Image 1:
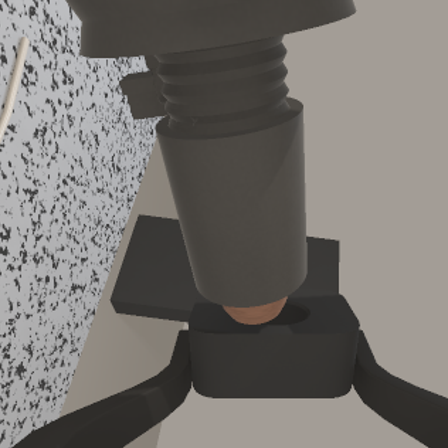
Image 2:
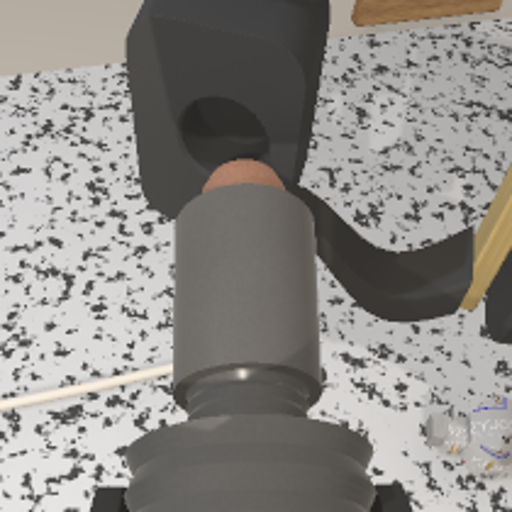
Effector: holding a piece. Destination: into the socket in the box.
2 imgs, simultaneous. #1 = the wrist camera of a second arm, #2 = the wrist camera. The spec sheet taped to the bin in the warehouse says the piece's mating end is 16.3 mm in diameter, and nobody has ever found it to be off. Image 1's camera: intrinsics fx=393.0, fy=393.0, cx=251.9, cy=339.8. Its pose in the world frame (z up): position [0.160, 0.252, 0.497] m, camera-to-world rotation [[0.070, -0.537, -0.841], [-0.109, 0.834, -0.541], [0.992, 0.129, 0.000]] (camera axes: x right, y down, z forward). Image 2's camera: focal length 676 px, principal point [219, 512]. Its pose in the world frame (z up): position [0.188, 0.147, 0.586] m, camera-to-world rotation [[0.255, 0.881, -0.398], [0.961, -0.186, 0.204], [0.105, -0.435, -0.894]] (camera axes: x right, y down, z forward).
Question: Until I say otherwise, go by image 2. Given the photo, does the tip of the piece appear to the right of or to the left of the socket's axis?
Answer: Right
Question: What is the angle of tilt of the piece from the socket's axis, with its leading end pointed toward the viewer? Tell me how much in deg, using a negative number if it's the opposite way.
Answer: 2
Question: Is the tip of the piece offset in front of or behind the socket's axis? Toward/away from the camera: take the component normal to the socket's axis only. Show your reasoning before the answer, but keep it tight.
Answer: Image 2: leading end at [243, 185], socket at [223, 143]
Image 1: leading end at [255, 306], socket at [275, 311]
Let g be the gap along the axis, d the offset away from image 2's camera, and s the offset to the right in image 2
s ≈ 6.4 mm
In image 2 it looks 5.1 mm out along the axis: 0.68 g + 0.73 d - 0.02 s = 5.1
In image 1 it looks -5.2 mm across the axis (right is positive): -0.98 d - 0.19 s = -5.2
Solving: g = 3.3 mm, d = 4.1 mm
So: Behind
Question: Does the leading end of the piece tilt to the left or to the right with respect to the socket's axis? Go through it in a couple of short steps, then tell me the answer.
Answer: Leading end at [243, 185]
50 mm back along its center line: [247, 426]
If it were straight, that would be at [164, 400]
The difference has a component of 88.4 px to the right
At about 5.74 px/mm, that's 88.4 / 5.74 = 15.4 mm
Its tail end leans asin(15.4 / 50) = 18° that way, so its leading end points to the left
So: Left
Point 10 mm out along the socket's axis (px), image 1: [276, 275]
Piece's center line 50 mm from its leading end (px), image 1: [223, 77]
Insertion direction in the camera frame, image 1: [0.00, 0.90, 0.44]
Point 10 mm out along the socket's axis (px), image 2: [208, 181]
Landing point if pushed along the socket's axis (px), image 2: [247, 173]
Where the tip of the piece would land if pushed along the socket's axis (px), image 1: [255, 318]
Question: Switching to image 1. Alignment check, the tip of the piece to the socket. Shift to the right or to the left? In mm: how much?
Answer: Right, 5.4 mm
